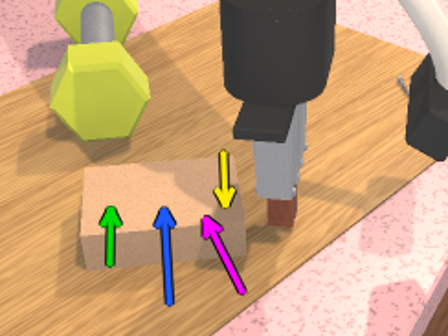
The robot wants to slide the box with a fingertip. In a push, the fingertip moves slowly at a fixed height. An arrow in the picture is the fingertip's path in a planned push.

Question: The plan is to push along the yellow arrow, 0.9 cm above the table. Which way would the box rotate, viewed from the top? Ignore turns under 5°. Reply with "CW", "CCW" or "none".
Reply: CW
